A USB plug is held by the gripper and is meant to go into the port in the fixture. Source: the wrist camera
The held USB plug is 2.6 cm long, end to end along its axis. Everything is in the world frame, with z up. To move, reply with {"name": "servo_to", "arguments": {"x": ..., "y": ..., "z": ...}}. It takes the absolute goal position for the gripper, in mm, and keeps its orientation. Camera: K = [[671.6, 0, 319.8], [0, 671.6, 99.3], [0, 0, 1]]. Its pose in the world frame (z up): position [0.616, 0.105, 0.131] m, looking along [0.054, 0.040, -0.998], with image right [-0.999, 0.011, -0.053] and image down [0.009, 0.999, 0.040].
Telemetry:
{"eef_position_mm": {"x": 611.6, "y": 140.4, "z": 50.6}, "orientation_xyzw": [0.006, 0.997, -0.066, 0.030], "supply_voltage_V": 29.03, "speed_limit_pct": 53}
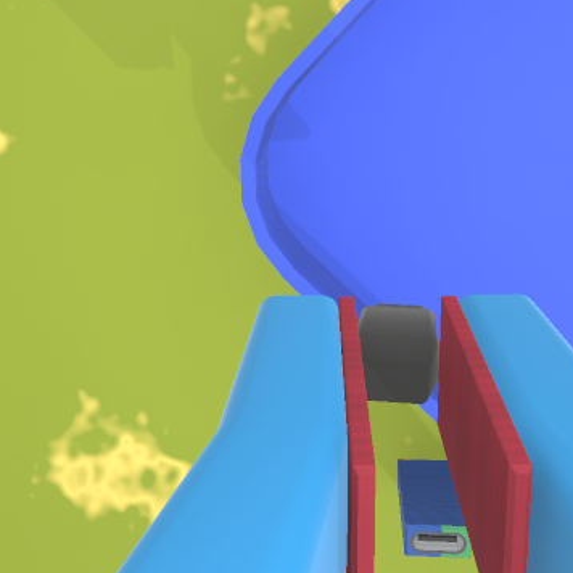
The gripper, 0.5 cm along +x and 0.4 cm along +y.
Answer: {"name": "servo_to", "arguments": {"x": 616.6, "y": 144.4, "z": 50.6}}
